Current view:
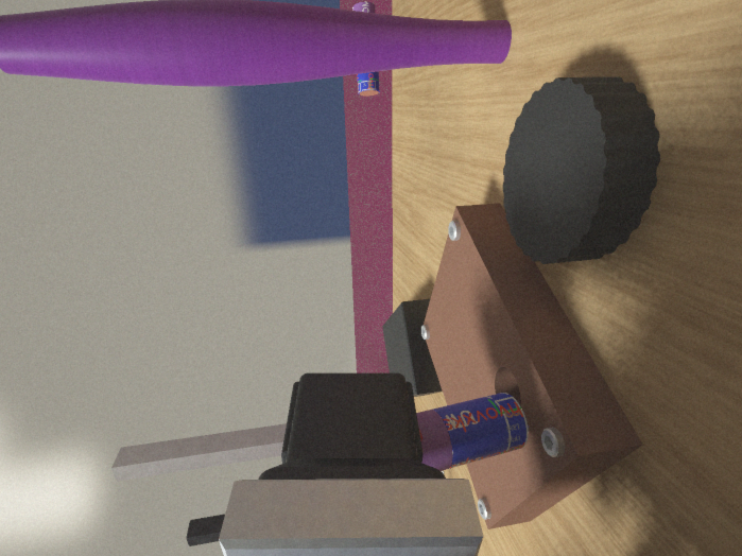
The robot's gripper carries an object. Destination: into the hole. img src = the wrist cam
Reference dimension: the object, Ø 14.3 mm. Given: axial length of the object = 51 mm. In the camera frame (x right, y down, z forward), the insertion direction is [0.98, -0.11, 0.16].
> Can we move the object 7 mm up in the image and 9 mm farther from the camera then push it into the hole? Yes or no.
No. Swing the object's rear end 5° up in the image and 6° farther from the camera, pivoting on its tip. Then make that move, and slide it straight in.

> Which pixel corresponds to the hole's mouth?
(507, 393)

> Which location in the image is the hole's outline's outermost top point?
(501, 367)

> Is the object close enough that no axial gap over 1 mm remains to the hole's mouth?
no

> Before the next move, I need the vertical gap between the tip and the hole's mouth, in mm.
5 mm

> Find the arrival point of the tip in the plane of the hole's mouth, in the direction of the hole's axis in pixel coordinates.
(528, 417)

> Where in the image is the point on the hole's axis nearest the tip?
(490, 395)

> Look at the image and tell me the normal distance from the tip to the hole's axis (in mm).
11 mm
